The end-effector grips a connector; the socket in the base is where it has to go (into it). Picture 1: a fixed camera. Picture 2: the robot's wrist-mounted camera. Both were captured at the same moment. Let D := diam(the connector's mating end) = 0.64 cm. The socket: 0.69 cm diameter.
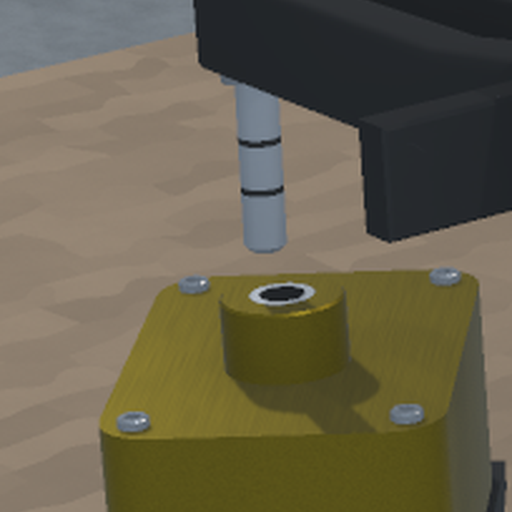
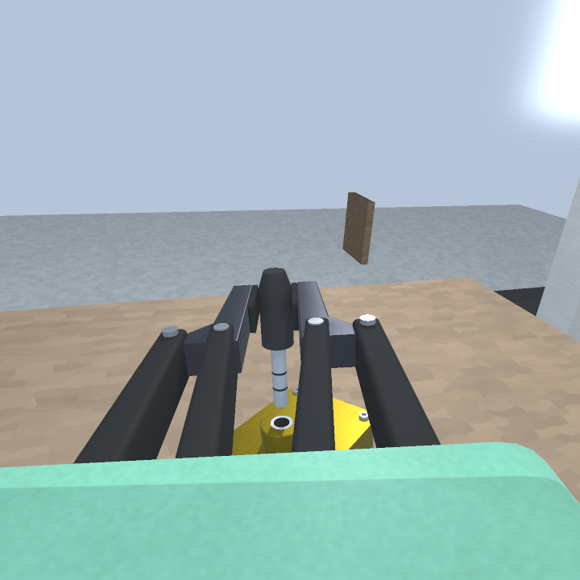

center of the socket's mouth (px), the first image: [282, 294]
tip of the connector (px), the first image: [265, 249]
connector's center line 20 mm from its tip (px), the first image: [258, 118]
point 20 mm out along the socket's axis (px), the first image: [271, 164]
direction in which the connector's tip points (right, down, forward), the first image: [0.05, 0.96, 0.28]
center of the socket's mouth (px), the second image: [281, 422]
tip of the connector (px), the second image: [281, 405]
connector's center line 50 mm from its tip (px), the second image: [275, 297]
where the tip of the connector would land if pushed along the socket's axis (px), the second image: [282, 416]
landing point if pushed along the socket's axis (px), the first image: [269, 287]
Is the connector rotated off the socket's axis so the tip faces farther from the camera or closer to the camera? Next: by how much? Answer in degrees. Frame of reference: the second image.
0°
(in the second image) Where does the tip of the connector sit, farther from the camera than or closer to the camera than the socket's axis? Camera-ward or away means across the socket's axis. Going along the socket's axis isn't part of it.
farther
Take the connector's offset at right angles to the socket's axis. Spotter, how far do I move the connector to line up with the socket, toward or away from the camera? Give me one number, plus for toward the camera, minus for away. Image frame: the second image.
+4 mm
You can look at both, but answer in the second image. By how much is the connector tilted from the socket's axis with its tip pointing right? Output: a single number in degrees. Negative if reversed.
-1
